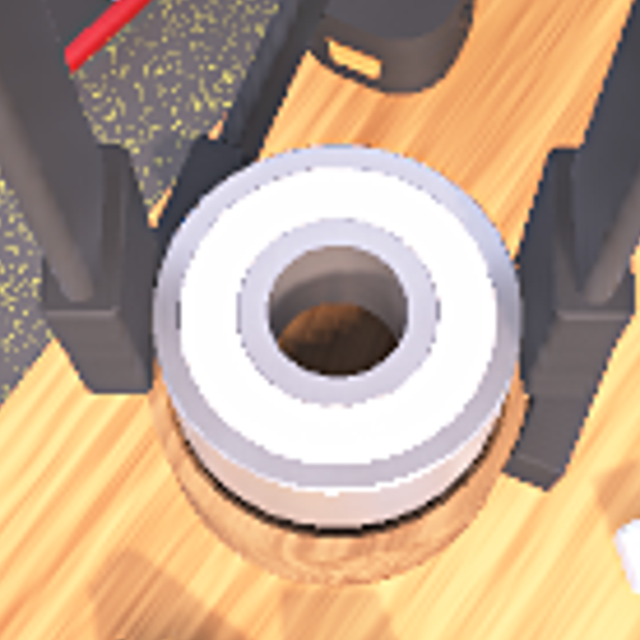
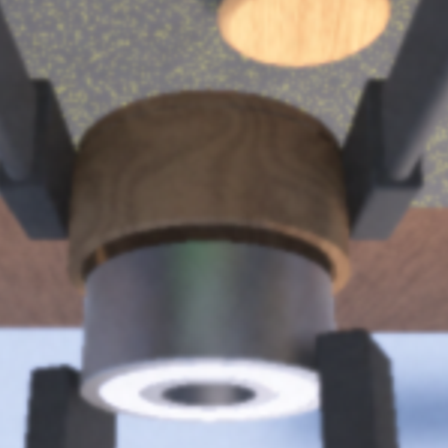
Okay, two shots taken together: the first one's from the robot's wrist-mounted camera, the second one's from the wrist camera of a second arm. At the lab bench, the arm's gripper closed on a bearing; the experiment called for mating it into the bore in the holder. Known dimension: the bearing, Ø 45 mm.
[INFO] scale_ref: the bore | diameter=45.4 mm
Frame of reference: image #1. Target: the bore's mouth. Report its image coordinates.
(337, 367)
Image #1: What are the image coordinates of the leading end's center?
(337, 362)
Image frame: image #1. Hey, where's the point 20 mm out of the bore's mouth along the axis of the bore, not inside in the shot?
(337, 315)
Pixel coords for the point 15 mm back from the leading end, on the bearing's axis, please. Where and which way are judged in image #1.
(337, 322)
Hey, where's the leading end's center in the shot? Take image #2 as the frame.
(208, 291)
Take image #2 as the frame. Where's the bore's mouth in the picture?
(208, 277)
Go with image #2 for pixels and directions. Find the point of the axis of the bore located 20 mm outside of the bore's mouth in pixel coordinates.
(208, 383)
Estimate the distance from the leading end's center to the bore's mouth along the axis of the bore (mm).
2.7 mm
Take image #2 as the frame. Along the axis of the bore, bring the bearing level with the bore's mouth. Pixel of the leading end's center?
(208, 277)
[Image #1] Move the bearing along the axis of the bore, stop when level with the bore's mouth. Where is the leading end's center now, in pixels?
(337, 368)
